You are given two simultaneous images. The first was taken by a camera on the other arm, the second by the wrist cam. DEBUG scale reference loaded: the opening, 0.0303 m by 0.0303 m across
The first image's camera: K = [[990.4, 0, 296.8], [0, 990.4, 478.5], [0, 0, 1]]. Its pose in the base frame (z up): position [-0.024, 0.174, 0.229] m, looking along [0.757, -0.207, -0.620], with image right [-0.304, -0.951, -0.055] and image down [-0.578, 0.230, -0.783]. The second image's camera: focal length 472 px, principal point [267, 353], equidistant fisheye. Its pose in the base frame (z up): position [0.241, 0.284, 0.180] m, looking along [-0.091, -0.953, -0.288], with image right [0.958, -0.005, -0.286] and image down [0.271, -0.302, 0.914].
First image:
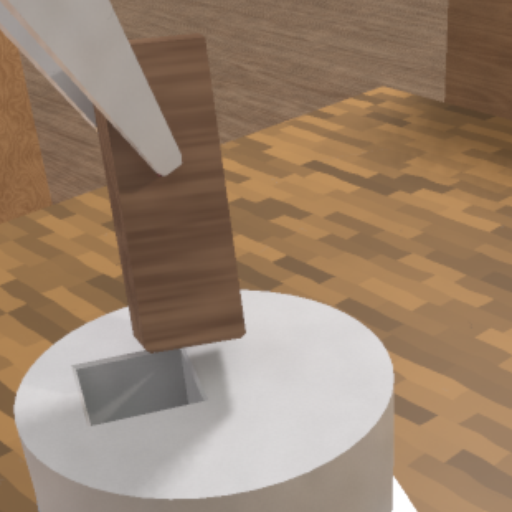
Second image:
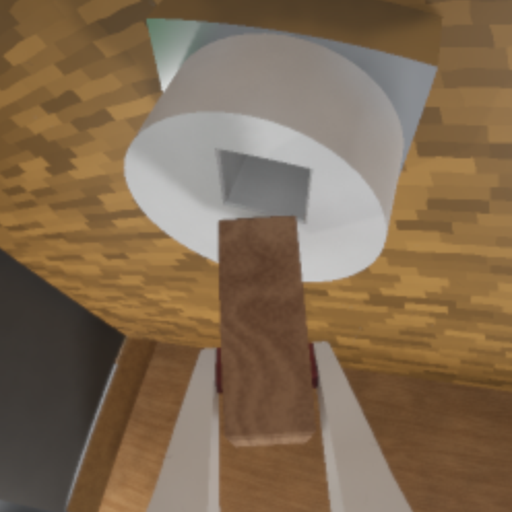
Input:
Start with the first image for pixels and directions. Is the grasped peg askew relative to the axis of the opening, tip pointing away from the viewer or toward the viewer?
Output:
toward

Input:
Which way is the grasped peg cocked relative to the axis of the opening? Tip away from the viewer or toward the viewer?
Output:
toward

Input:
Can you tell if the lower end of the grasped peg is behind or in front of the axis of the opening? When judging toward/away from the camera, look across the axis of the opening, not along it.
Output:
behind

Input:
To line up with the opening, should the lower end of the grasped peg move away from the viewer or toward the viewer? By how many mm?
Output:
2.4 mm toward

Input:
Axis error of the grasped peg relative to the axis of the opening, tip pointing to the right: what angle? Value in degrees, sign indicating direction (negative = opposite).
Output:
0

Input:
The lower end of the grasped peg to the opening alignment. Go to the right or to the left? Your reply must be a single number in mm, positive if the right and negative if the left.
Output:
-15.5

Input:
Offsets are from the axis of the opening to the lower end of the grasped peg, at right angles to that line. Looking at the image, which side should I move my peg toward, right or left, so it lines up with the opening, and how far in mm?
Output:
Left, 15.5 mm
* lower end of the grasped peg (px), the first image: [188, 339]
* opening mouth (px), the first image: [137, 382]
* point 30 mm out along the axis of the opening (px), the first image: [119, 283]
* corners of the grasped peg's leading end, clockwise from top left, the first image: [138, 340], [222, 326], [241, 338], [150, 353]
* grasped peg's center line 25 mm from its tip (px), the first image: [173, 245]
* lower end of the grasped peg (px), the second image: [257, 234]
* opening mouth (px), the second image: [263, 188]
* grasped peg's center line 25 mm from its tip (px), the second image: [261, 297]
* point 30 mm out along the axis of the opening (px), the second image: [236, 259]
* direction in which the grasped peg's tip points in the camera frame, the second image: [-0.06, -0.96, 0.27]
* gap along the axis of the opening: 9.7 mm
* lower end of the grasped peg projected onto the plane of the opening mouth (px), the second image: [265, 213]
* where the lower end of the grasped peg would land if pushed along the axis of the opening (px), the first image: [192, 369]

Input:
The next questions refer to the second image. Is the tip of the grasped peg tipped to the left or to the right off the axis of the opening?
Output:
left

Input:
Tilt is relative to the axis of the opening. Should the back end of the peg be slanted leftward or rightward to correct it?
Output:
It should be slanted leftward.
